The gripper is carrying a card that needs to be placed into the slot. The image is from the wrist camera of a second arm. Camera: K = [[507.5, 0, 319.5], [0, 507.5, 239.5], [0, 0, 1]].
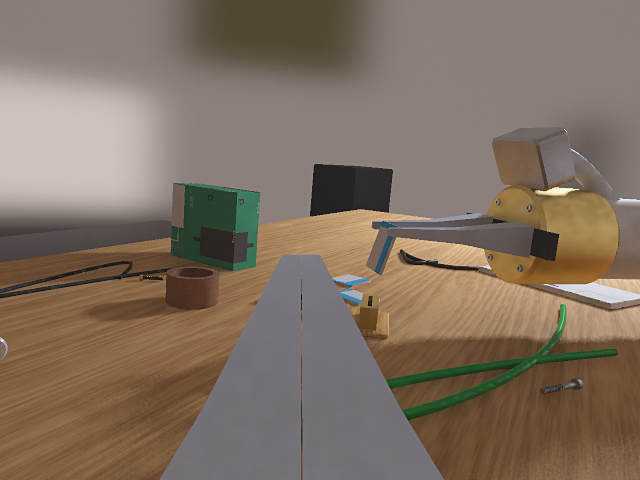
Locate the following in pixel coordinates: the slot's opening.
(370, 300)
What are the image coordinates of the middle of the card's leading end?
(373, 270)
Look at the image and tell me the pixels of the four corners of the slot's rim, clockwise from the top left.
(368, 295), (372, 296), (371, 306), (367, 305)
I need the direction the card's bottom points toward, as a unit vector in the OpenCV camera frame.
[-0.34, 0.93, 0.10]
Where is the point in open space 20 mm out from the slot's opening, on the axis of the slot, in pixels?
(373, 271)
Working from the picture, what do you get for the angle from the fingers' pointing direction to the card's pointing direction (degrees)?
74 degrees
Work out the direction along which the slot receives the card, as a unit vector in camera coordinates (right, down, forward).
[-0.08, 0.98, 0.16]
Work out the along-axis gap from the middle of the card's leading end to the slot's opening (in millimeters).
21 mm
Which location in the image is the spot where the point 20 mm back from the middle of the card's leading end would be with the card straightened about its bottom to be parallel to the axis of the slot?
(376, 239)
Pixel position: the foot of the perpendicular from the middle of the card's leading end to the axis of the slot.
(373, 269)
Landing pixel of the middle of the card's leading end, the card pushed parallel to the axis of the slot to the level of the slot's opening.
(370, 301)
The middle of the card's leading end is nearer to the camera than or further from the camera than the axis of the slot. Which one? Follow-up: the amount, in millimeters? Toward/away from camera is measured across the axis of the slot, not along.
Hard to tell from this view: probably between 10 mm nearer and 0 mm. I'd look again from closer, or from another side.
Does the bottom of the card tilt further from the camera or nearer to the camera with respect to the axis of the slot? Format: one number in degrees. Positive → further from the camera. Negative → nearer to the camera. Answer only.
-6
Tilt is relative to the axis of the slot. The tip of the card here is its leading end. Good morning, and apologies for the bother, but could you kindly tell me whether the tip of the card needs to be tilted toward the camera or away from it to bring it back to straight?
Away
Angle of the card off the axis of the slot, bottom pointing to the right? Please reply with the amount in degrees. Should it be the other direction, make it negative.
-15
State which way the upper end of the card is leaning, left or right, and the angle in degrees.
Right, 15 degrees
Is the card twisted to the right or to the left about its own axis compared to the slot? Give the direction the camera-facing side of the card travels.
Right
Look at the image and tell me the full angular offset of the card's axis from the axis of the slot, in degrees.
16 degrees
